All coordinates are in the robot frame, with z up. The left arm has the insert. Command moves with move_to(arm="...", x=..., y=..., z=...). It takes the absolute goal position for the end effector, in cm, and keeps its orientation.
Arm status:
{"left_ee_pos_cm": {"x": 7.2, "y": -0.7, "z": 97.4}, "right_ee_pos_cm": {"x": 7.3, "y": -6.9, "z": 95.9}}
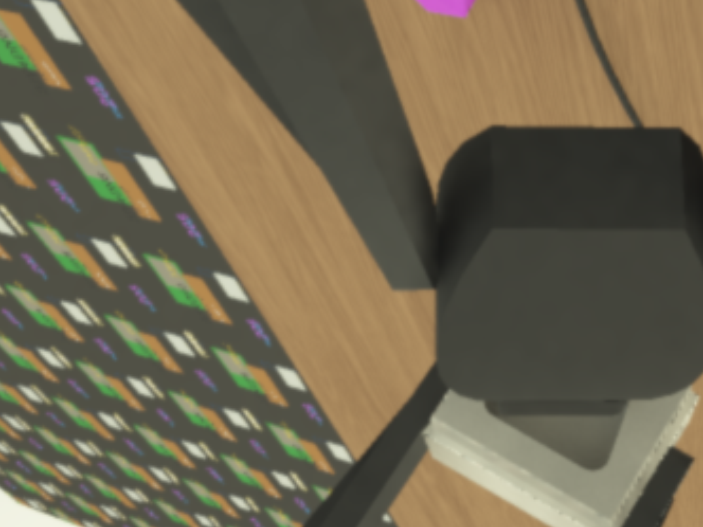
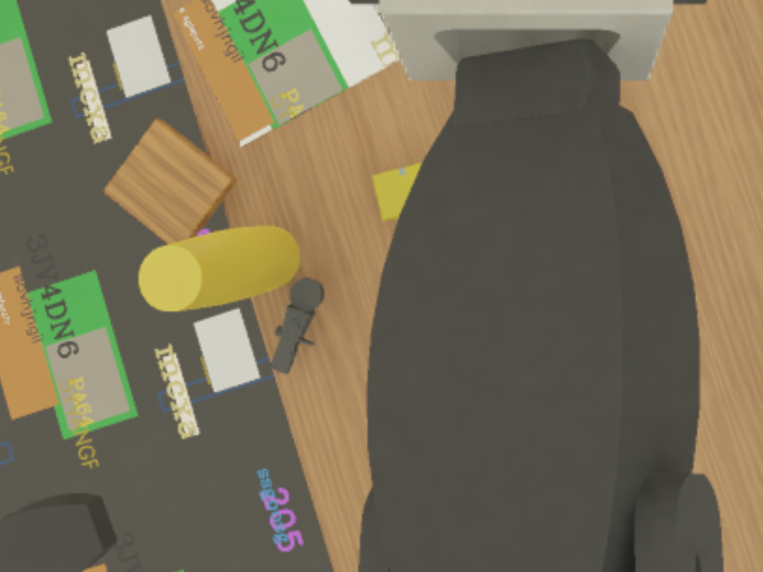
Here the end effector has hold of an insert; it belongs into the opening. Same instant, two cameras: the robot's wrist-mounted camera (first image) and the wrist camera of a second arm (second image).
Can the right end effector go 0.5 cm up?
move_to(arm="right", x=7.3, y=-6.9, z=96.4)
